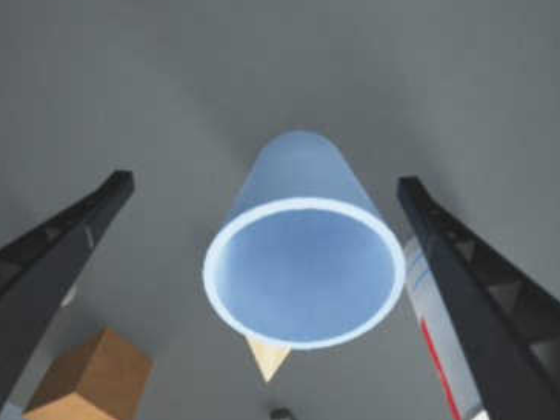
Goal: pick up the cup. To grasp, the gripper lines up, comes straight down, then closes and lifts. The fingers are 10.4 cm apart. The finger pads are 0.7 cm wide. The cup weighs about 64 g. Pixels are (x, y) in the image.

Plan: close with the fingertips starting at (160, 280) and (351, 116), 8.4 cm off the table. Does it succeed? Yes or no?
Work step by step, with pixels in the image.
Way in: clear.
The fingers overlap it by 1.5 cm from their tips.
They meet a corner or a slope.
That's too steep for friction to hold.
Answer: No
